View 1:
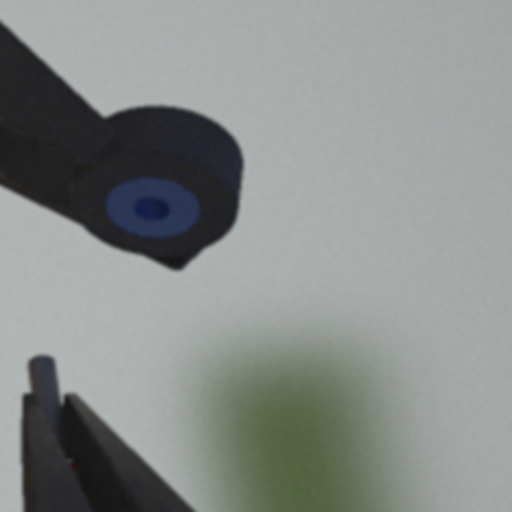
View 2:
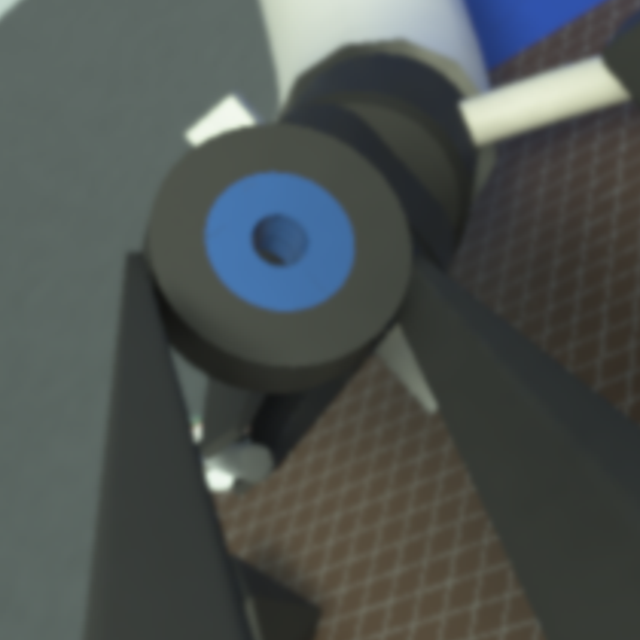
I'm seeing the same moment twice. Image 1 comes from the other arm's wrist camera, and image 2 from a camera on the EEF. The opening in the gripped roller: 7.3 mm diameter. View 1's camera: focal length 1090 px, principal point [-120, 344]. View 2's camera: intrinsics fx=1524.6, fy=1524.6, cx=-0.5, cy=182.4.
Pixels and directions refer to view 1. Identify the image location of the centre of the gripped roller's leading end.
[151, 209]

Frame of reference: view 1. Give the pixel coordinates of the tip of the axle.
[41, 361]

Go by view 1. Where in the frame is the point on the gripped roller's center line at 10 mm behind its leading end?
[157, 171]

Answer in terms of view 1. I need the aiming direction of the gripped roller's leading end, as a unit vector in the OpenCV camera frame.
[-0.25, 0.83, -0.49]

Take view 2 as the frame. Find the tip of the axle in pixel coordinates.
[256, 464]

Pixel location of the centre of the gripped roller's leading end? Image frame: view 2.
[262, 275]

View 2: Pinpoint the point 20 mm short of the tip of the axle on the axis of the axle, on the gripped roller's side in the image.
[290, 472]

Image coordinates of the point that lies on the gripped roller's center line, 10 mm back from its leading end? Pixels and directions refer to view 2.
[276, 247]

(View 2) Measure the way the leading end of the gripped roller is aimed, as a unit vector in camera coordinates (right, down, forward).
[-0.02, 0.41, 0.91]

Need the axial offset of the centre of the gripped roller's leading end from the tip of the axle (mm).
28.5

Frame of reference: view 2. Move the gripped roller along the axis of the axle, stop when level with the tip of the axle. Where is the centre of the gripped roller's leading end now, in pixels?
[218, 287]

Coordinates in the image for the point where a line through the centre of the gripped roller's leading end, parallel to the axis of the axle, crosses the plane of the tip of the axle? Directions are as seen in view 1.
[177, 315]

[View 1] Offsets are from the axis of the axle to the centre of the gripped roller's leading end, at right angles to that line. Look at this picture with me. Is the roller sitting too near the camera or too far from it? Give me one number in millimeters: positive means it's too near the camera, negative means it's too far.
+6.4 mm

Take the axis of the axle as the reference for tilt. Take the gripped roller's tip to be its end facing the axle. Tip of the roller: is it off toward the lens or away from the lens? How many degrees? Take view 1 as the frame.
Away from the lens, 5°

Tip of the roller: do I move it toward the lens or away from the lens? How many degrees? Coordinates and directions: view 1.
Toward the lens, 5°

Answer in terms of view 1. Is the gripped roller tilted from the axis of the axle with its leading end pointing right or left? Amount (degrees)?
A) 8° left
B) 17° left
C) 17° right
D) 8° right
B

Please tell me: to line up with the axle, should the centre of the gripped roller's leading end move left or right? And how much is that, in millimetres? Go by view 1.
26.2 mm left
